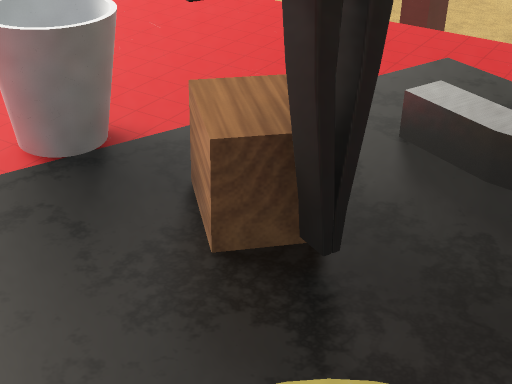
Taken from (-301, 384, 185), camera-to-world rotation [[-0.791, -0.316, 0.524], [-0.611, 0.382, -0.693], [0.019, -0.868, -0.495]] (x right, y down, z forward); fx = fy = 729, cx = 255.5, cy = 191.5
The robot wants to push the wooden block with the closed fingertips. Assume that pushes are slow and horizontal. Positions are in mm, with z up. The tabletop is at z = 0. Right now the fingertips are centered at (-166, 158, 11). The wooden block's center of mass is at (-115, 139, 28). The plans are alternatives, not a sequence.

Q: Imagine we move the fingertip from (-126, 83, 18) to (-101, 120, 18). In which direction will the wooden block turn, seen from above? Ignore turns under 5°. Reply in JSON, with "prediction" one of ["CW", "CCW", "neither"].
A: {"prediction": "CCW"}

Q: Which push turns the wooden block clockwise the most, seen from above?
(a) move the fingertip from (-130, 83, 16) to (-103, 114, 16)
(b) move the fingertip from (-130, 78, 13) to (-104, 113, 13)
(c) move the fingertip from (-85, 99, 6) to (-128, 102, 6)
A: (c)

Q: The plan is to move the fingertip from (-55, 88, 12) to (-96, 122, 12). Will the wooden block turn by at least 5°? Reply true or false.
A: false

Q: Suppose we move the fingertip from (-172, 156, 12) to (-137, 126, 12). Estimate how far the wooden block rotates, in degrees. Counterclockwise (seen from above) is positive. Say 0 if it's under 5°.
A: 31

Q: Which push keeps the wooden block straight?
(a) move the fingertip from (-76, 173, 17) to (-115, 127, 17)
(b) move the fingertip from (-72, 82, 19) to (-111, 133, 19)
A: (b)

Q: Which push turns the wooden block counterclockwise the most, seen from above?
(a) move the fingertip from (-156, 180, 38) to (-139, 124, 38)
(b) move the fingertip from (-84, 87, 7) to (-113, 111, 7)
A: (a)
